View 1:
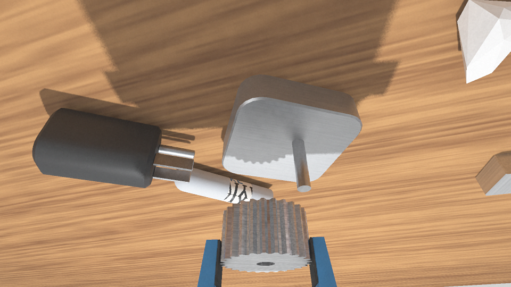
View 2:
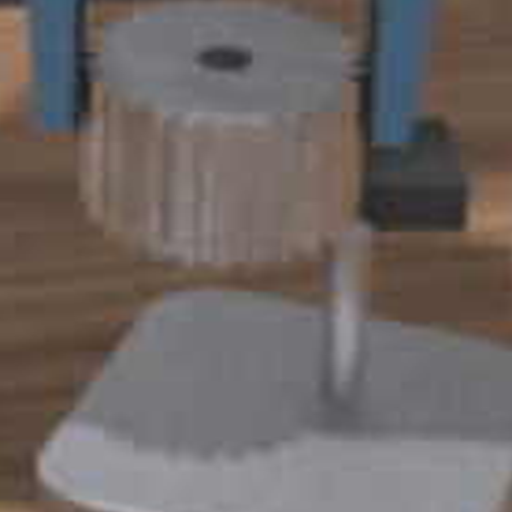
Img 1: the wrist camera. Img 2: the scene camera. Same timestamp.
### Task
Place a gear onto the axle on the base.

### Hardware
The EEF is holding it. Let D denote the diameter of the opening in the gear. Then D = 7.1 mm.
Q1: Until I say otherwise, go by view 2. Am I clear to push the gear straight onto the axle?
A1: Not yet. Swing the gear's rear end 2° further from the camera, pivoting on its leading end. Shift the gear 16.9 mm to the right and 8.3 mm further from the camera. Then guide it straight on.
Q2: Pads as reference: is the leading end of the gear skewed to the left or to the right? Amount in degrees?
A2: 0°
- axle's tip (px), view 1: [304, 188]
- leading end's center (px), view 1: [264, 214]
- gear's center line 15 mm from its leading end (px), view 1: [265, 251]
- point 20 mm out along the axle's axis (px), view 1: [310, 236]
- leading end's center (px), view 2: [219, 197]
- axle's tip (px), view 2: [350, 229]
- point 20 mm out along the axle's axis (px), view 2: [358, 88]
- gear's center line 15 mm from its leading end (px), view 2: [223, 91]
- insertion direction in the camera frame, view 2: [-0.02, 0.93, 0.37]
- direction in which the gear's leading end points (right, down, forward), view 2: [-0.02, 0.91, 0.41]
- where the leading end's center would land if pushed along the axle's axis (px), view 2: [217, 252]
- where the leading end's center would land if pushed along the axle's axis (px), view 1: [263, 198]
